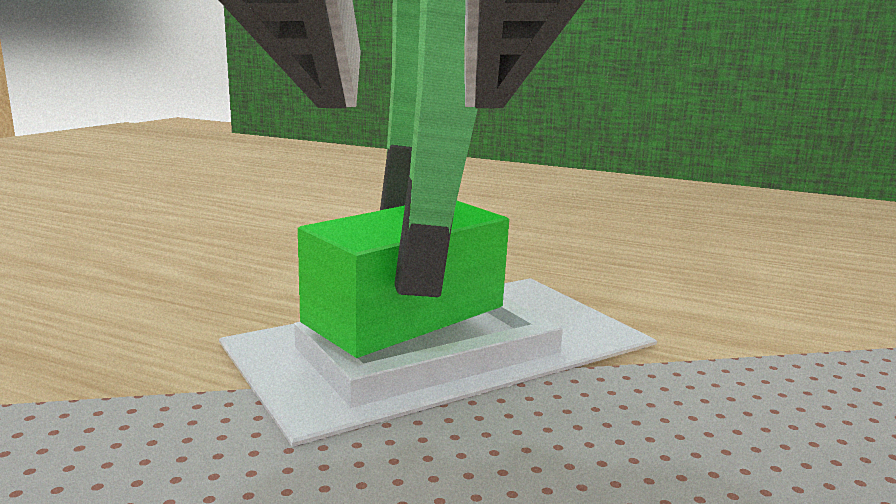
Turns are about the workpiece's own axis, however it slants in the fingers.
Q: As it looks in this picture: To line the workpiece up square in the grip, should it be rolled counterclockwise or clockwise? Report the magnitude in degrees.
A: 31.0 degrees clockwise
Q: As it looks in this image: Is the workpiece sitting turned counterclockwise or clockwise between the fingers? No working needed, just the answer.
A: Counterclockwise
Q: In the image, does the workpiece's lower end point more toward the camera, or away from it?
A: Away
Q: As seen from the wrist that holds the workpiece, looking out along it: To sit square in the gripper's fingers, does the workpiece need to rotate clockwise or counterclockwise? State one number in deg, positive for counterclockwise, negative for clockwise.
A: -31.0
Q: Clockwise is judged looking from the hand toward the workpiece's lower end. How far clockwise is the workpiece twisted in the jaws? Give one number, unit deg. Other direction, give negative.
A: -31.0
